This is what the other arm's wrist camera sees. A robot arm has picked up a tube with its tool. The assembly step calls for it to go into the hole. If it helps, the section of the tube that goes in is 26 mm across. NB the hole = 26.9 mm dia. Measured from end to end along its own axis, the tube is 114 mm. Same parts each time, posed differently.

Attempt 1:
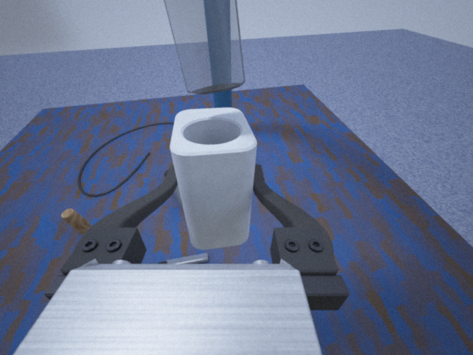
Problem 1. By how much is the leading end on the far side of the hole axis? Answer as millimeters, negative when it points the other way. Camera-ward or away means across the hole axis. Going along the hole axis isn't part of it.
6.6
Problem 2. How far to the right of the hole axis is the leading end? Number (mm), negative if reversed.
3.0
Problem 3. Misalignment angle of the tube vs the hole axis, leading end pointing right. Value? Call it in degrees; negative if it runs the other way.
8
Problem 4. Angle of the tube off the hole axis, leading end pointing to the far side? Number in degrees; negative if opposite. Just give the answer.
-7
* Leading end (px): (216, 88)
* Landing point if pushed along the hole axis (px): (218, 123)
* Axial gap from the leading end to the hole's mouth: 16.3 mm

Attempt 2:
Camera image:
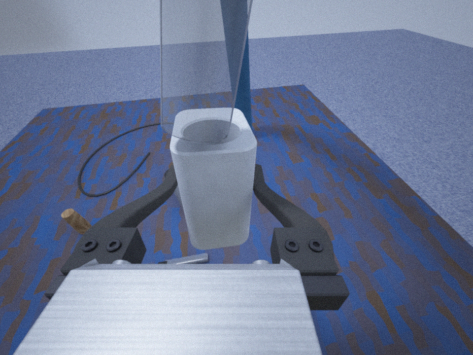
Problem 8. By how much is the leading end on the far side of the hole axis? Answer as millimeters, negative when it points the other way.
-13.2
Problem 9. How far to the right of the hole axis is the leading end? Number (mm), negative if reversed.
-6.7
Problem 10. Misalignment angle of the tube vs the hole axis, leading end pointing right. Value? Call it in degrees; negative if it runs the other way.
-11
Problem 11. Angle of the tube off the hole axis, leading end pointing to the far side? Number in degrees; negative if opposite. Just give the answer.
-6
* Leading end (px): (196, 130)
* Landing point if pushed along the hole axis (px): (198, 144)
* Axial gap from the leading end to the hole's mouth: 6.3 mm

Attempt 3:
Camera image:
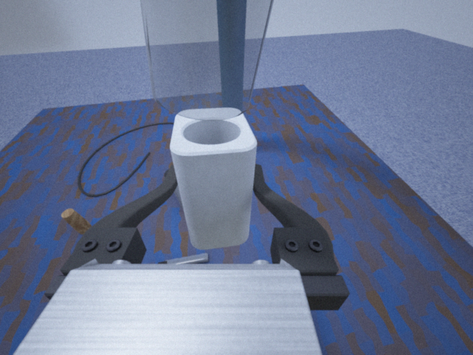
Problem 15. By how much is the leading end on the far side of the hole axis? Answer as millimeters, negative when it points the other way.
-29.4
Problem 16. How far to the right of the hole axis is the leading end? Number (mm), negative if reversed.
-2.4
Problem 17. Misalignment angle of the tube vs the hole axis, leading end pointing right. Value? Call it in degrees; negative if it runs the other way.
-8
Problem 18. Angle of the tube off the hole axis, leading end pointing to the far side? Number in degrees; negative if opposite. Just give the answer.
8
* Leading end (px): (202, 97)
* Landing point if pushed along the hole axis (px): (208, 166)
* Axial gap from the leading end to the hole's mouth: 23.4 mm
